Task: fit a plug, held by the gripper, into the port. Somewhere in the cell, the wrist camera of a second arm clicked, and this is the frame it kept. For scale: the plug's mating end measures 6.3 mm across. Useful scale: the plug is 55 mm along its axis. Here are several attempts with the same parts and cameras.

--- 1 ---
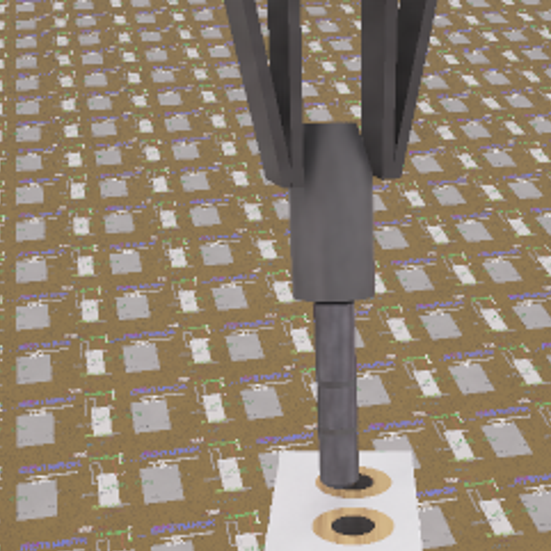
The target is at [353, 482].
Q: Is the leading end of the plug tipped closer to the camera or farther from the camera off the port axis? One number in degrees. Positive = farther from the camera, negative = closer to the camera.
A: -7.8
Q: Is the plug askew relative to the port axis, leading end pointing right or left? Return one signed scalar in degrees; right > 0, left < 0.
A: 1.2
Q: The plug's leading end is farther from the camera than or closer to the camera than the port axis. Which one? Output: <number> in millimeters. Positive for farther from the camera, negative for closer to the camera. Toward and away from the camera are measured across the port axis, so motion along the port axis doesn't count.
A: -6
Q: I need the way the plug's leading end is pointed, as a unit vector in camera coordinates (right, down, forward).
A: [0.02, 0.94, 0.35]
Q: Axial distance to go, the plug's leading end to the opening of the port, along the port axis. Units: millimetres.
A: 2 mm

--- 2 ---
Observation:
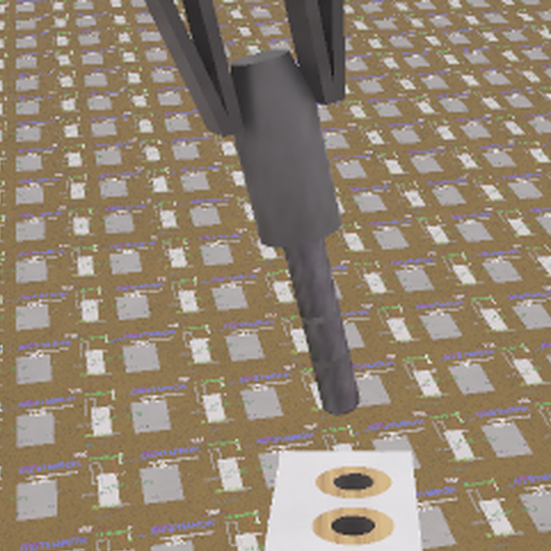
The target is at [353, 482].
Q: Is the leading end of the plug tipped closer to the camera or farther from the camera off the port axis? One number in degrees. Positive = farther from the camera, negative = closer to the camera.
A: 5.6
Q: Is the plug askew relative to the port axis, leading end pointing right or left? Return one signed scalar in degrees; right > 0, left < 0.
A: 11.6
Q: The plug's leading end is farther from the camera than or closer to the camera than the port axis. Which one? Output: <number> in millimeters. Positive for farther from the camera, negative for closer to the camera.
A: 3
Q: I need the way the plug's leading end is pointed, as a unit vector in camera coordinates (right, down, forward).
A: [0.20, 0.81, 0.55]
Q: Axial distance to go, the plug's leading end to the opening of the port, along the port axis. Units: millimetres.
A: 12 mm

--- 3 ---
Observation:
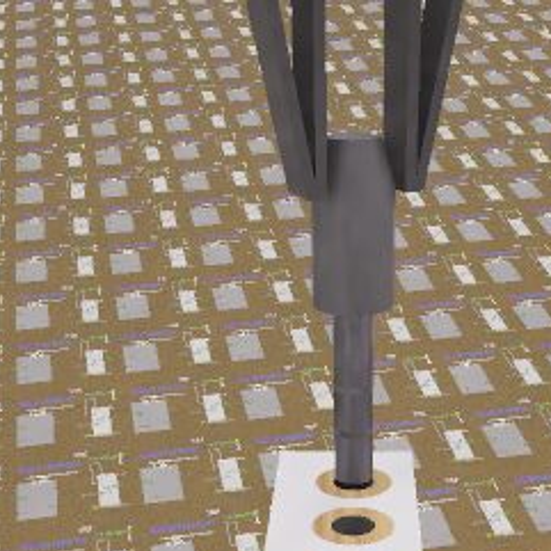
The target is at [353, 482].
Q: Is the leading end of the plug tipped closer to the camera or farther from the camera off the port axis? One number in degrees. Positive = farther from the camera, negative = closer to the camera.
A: 0.0
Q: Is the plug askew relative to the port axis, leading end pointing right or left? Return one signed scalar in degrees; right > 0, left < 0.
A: 0.0
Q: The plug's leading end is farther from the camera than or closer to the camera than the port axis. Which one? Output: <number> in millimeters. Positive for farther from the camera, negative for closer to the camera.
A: 0
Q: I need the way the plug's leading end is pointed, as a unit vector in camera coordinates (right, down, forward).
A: [0.00, 0.88, 0.48]
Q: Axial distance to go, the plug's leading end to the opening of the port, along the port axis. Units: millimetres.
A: 0 mm

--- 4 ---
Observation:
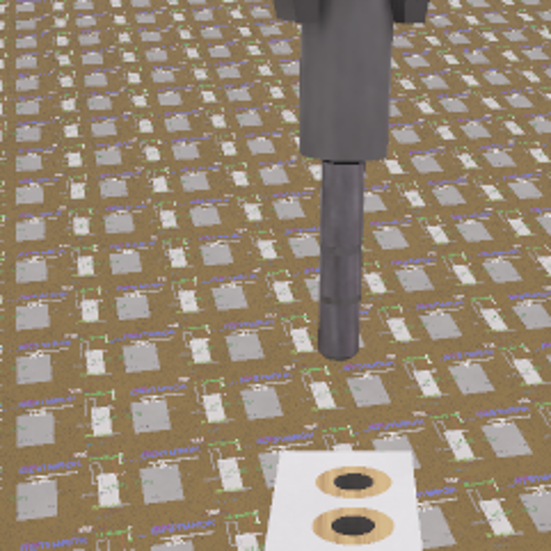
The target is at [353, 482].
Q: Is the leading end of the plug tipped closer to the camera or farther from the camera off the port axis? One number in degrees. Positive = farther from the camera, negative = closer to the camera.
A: 0.9
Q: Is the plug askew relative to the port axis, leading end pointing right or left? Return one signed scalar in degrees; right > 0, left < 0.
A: -2.0
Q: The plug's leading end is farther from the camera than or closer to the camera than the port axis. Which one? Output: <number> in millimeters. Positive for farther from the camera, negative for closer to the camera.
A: -2
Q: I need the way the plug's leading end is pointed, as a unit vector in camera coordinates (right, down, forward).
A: [-0.03, 0.87, 0.49]
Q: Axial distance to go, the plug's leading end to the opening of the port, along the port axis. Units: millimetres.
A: 23 mm

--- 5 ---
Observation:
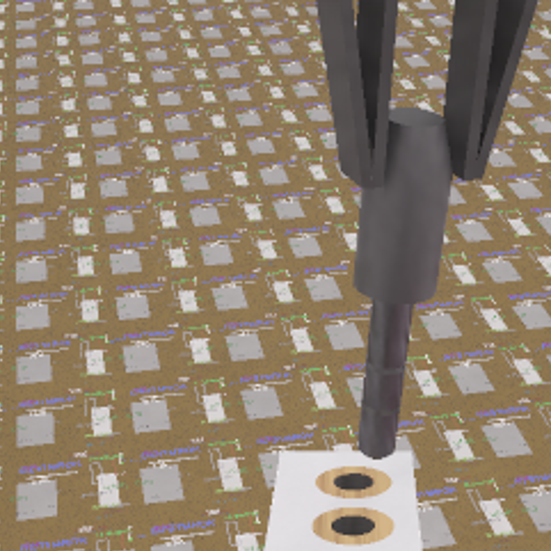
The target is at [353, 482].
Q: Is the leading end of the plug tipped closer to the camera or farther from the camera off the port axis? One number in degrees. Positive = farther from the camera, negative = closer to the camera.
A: 10.7
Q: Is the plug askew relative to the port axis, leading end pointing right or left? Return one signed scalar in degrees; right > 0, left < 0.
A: -5.0
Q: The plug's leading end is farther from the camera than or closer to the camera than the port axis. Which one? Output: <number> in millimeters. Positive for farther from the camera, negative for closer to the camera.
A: 2
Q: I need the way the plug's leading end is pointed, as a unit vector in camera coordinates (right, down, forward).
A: [-0.09, 0.77, 0.63]
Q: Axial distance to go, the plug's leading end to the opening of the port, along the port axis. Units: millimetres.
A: 5 mm

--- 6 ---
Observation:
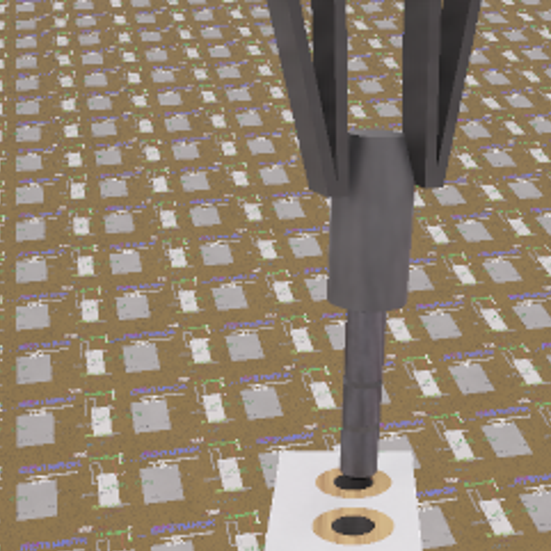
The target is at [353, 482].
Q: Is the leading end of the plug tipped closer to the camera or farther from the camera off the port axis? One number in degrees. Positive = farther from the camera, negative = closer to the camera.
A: 0.5
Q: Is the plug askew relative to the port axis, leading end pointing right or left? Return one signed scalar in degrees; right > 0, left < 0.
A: -2.7
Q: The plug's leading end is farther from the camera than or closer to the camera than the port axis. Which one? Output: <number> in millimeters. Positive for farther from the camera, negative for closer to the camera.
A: 2
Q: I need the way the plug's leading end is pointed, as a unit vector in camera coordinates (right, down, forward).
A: [-0.05, 0.87, 0.48]
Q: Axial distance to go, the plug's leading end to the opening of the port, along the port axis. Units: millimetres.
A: 0 mm

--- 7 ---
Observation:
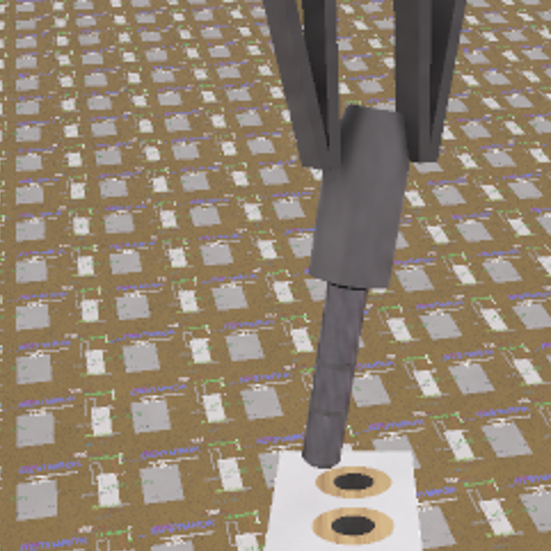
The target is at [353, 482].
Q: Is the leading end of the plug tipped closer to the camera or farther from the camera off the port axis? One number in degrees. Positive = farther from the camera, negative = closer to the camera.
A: -5.2
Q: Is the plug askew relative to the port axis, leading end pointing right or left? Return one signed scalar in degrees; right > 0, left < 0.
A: -9.3
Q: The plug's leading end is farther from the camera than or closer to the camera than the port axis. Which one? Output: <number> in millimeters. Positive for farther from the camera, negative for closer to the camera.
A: -3
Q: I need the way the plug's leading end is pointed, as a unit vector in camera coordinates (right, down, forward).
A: [-0.16, 0.91, 0.39]
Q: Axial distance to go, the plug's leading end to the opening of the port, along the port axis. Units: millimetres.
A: 5 mm

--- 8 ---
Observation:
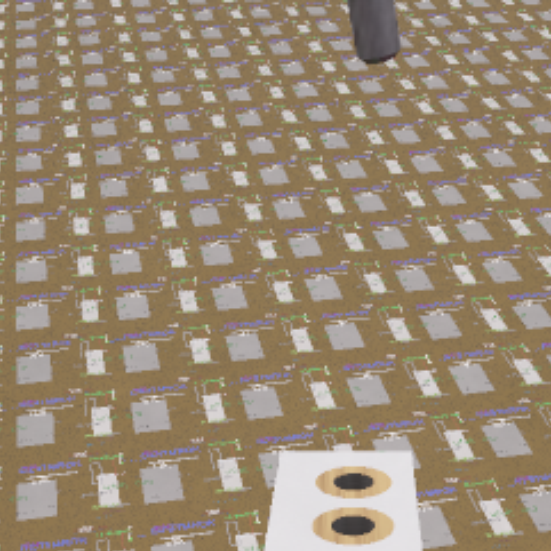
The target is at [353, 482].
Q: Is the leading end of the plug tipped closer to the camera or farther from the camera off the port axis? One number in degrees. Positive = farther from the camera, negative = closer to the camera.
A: 10.3
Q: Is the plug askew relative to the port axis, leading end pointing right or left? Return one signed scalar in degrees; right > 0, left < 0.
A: 10.6
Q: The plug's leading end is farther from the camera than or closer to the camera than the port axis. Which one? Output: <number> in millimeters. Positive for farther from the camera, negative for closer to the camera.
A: 2
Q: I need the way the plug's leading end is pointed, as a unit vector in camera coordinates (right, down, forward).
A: [0.19, 0.77, 0.61]
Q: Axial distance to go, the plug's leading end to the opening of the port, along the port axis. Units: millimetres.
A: 65 mm
